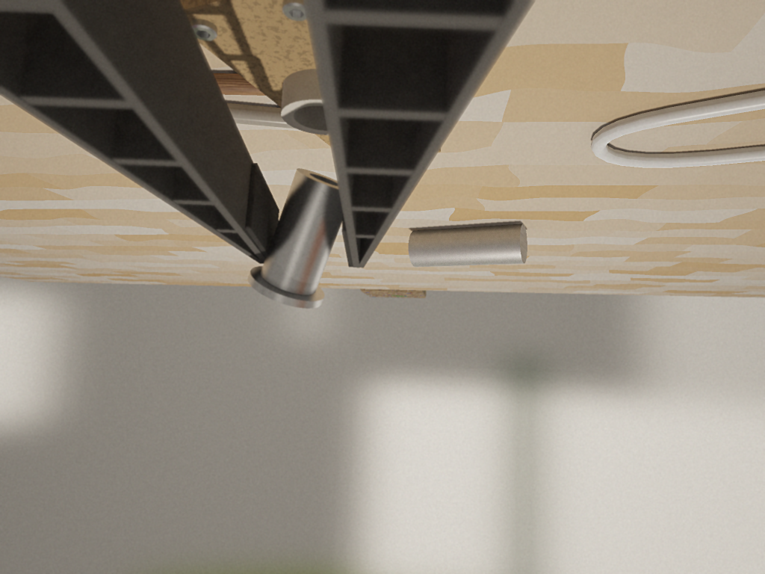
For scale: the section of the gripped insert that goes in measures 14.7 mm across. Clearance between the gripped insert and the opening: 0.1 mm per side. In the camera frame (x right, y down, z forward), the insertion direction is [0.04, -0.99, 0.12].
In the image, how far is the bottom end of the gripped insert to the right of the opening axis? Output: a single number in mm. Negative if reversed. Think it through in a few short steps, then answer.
Tip at [325, 180], opening at [323, 118]
Gap along the axis ≈ 17.0 mm
Pushed straight in, it lands at [329, 113]
Its miss has a component of 5.5 px to the right
Scale that way ≈ 4.03 px/mm
Offset = 5.5 / 4.03 = 1.4 mm
Final answer: 1.4
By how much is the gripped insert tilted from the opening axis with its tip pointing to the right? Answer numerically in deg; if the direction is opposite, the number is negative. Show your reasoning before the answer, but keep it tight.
Tip at [325, 180]
30 mm back along its center line: [285, 289]
If it were straight, that would be at [319, 302]
The difference has a component of 35.5 px to the left
At about 4.08 px/mm, that's 35.5 / 4.08 = 8.7 mm
Its rear end leans asin(8.7 / 30) = 17° that way, so its tip points to the right
Final answer: 17
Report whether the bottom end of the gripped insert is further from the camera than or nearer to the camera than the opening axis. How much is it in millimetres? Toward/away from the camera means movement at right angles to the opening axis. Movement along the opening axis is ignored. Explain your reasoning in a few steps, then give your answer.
Tip at [325, 180], opening at [323, 118]
Gap along the axis ≈ 17.0 mm
Pushed straight in, it lands at [329, 113]
Its miss has a component of 6.1 px nearer to the camera
Scale that way ≈ 1.68 px/mm
Offset = 6.1 / 1.68 = 3.6 mm
Final answer: Nearer, 3.6 mm
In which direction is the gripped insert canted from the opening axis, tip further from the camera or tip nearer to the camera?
Nearer
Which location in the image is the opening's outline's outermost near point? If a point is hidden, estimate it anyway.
[323, 105]
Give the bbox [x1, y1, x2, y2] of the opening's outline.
[293, 105, 352, 130]
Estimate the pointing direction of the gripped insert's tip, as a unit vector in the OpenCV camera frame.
[0.37, -0.89, -0.27]
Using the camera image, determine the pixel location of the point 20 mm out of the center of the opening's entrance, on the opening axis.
[319, 195]
